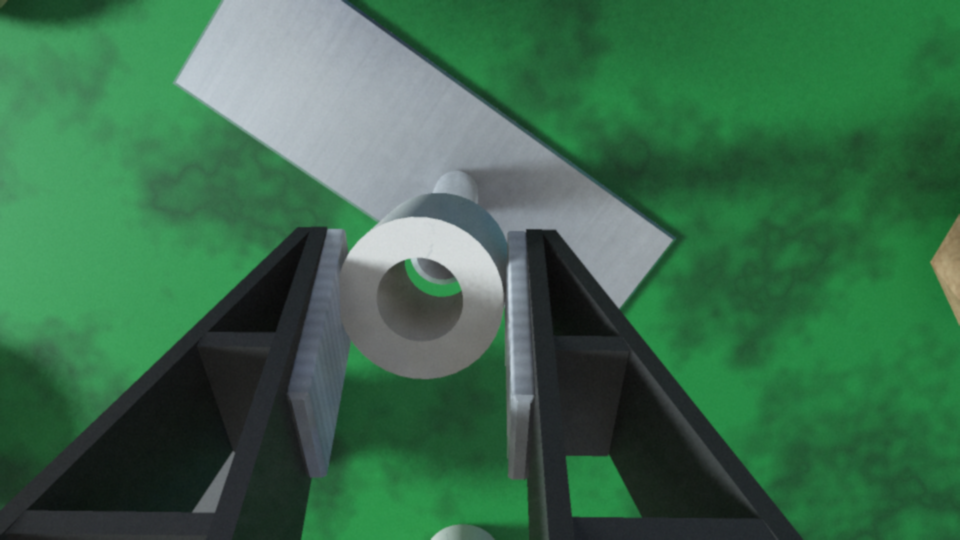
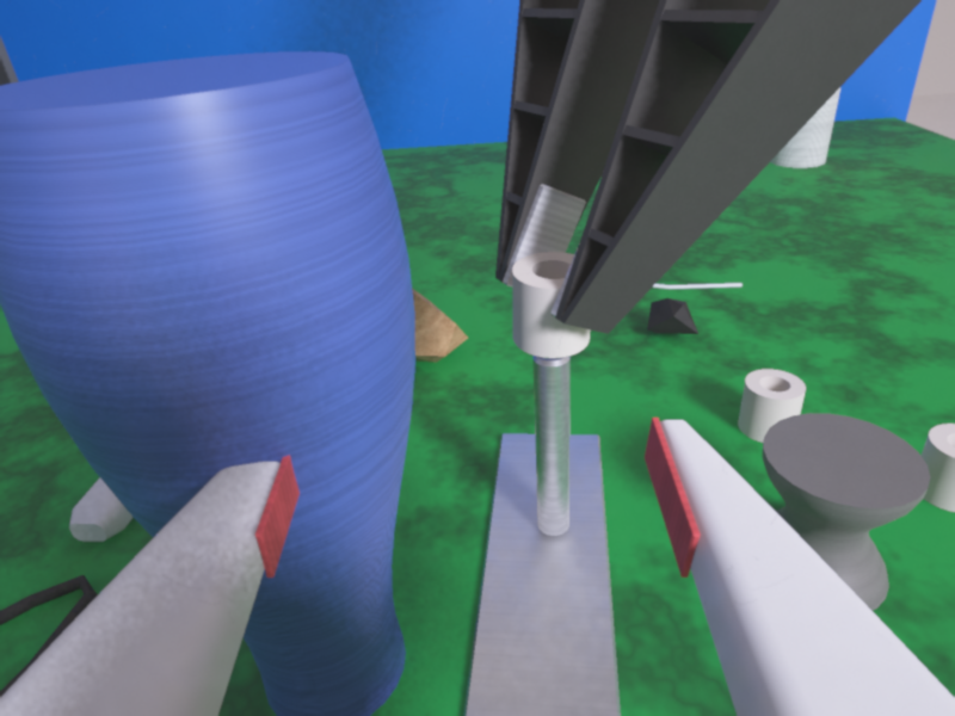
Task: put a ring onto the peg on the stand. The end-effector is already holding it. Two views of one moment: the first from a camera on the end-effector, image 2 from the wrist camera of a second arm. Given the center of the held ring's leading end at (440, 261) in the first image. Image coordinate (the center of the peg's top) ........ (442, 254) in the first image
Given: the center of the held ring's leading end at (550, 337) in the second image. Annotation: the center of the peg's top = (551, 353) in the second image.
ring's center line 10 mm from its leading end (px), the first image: (430, 279)
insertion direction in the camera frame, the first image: [0.00, -0.24, 0.97]
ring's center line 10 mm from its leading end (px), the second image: (552, 303)
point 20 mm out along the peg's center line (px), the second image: (550, 282)
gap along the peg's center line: 4.9 mm
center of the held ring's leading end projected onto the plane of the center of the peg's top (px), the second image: (551, 353)
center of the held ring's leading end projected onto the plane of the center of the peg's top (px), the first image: (442, 253)

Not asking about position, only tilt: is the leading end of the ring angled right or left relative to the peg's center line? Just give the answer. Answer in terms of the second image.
left

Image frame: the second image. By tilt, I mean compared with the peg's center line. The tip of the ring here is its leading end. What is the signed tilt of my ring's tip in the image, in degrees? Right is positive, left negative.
-2°

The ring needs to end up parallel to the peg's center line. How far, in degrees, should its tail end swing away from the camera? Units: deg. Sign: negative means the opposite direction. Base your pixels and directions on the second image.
4

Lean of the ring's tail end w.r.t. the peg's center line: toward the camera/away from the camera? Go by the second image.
toward

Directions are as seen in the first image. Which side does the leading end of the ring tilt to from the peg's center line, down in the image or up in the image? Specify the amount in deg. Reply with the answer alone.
0°
